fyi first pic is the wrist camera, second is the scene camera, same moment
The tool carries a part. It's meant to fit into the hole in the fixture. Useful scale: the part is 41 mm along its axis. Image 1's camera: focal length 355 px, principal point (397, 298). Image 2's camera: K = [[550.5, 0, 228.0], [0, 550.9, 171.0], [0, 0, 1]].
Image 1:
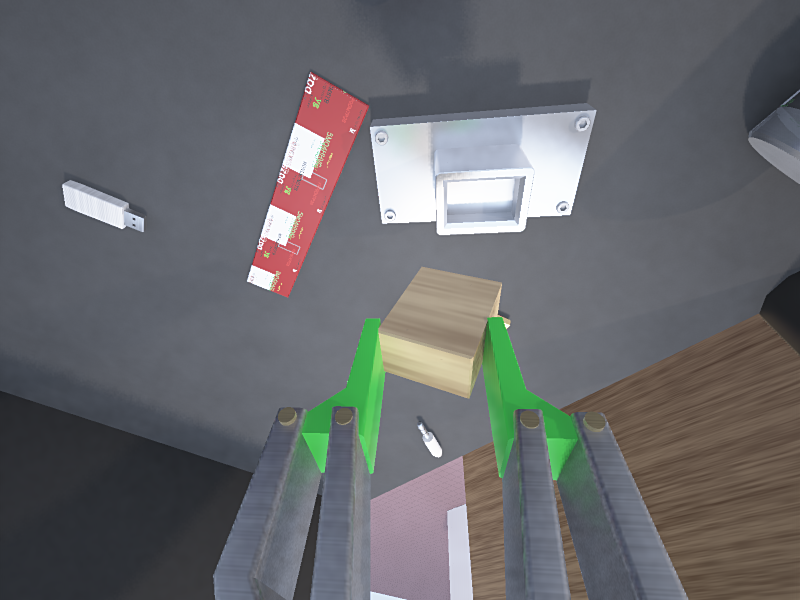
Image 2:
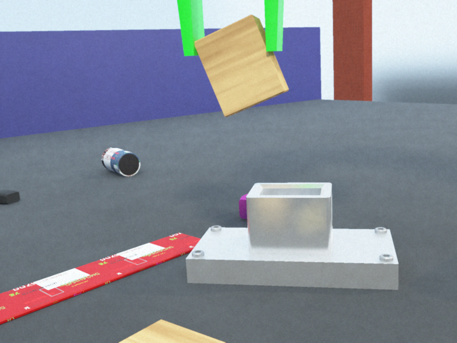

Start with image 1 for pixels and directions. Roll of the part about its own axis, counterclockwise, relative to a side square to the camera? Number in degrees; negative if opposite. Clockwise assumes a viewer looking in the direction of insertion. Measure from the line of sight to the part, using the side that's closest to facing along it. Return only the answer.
18
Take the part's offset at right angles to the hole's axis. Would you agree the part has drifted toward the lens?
No
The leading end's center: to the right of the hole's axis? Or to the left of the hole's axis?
Left
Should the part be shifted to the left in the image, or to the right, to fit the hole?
It should be shifted to the right.
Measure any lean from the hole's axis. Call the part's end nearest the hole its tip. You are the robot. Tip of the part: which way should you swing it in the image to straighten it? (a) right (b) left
b
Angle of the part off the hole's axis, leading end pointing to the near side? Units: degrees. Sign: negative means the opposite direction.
-6
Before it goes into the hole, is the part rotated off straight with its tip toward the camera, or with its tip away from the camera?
It's rotated with its tip away from the camera.
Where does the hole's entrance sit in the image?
(482, 203)
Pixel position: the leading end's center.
(459, 294)
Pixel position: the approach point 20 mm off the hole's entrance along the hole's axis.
(487, 224)
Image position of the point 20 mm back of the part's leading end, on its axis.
(443, 325)
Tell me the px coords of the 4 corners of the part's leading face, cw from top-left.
(423, 267), (500, 282), (495, 320), (424, 303)
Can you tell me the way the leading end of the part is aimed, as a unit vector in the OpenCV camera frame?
[0.42, -0.59, 0.69]
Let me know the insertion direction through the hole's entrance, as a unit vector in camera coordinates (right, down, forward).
[0.06, -0.66, 0.75]
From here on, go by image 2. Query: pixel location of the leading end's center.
(257, 103)
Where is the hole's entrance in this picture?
(290, 189)
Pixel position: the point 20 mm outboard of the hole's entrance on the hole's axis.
(289, 153)
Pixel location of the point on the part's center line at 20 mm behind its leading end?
(242, 67)
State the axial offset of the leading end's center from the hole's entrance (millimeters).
49
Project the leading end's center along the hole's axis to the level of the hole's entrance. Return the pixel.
(261, 196)
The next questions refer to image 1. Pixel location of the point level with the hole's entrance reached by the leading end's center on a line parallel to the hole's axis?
(453, 232)
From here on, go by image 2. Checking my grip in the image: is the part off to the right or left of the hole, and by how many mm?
Left, 15 mm
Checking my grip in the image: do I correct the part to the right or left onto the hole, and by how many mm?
Right, 15 mm
